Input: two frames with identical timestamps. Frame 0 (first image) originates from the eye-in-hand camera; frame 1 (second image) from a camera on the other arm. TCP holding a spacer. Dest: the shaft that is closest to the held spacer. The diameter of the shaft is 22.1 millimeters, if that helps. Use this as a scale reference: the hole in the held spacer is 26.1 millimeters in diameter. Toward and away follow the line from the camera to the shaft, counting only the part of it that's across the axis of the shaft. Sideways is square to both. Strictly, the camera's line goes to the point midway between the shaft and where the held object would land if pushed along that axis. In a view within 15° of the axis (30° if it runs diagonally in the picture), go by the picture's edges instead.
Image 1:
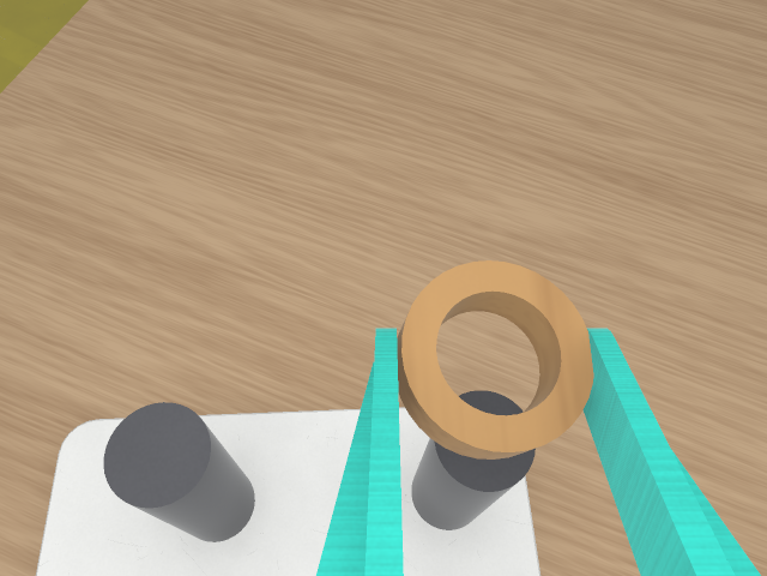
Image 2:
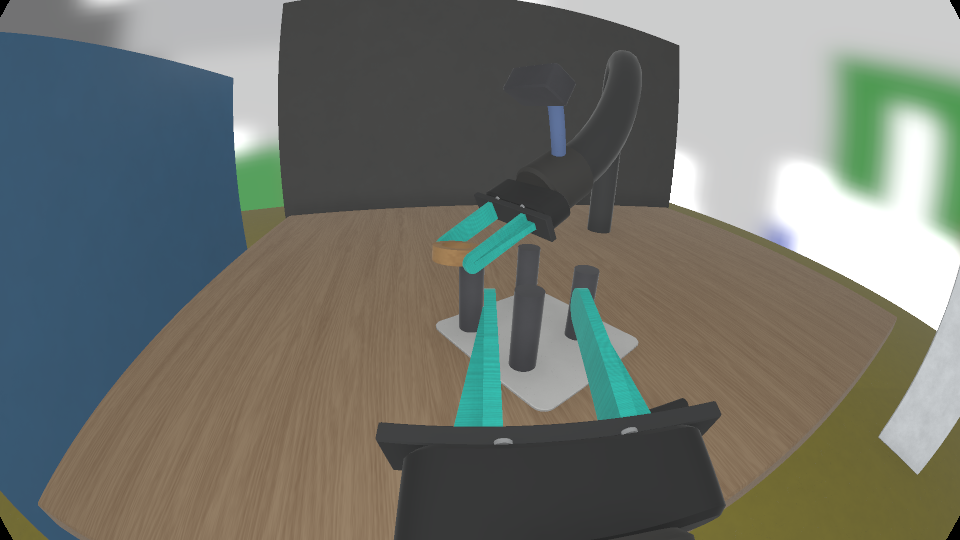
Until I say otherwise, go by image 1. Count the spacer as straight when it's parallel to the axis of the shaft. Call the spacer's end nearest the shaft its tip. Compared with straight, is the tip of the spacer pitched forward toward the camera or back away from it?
The tip is pitched back away from the camera.
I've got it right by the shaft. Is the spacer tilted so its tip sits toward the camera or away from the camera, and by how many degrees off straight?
Tip away from the camera, 3°
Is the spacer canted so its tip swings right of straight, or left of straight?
Left
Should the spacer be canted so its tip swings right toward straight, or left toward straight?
Right
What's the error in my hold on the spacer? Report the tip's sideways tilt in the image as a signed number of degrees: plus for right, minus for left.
-7°
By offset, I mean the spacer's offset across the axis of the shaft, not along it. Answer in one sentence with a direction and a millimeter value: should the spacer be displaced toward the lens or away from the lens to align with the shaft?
It should be displaced 13 mm toward the lens.
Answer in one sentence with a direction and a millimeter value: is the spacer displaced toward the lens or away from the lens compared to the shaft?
It is displaced 13 mm away from the lens.
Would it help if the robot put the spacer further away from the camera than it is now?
No
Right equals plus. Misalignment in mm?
-8 mm
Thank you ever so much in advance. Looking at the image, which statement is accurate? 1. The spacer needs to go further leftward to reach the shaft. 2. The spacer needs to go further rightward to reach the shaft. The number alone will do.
2
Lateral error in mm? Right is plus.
-8 mm
